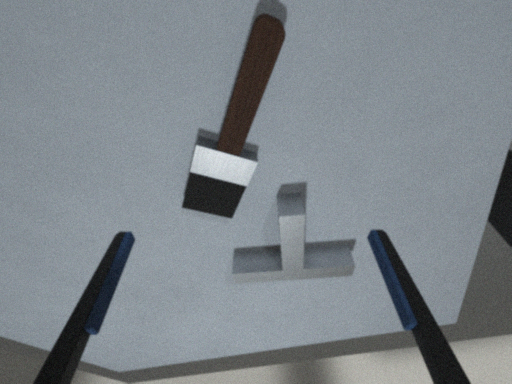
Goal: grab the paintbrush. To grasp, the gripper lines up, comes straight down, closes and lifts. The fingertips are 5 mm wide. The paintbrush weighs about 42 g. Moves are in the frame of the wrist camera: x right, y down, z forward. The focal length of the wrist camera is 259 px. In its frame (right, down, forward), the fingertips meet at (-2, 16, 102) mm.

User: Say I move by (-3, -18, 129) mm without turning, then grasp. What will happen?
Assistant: A finger hits the paintbrush on the way in.

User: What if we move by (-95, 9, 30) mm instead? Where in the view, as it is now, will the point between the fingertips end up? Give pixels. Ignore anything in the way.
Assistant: (64, 241)

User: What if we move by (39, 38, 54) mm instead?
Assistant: (318, 282)

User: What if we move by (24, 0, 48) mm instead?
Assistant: (294, 220)

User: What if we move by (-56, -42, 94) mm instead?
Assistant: (179, 157)

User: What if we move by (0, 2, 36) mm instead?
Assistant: (253, 226)

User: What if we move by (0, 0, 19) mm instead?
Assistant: (251, 227)

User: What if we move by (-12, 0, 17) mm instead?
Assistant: (226, 228)

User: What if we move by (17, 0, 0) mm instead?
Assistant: (295, 234)
